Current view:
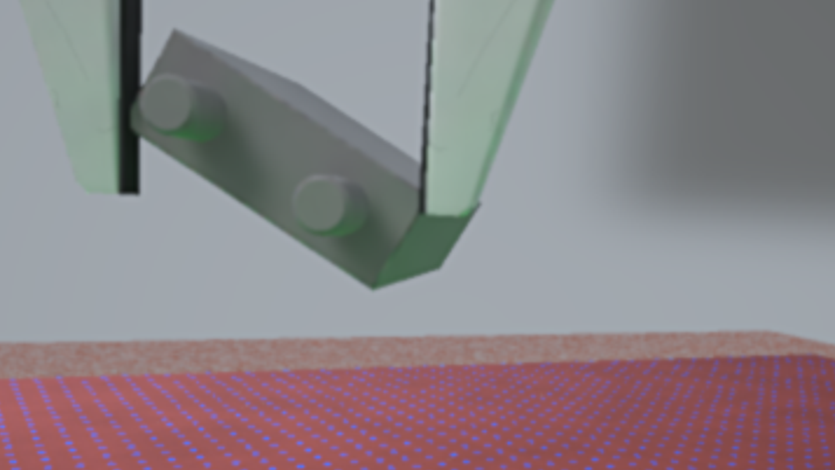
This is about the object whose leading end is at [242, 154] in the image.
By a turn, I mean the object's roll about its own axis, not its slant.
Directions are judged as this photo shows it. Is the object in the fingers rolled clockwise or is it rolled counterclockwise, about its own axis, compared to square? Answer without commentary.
clockwise
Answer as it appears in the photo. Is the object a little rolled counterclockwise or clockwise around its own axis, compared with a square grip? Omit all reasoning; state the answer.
clockwise
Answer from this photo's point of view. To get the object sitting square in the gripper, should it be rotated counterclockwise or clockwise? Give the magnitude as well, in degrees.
counterclockwise, 29°
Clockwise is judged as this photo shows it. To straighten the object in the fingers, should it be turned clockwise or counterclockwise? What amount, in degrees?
counterclockwise, 29°
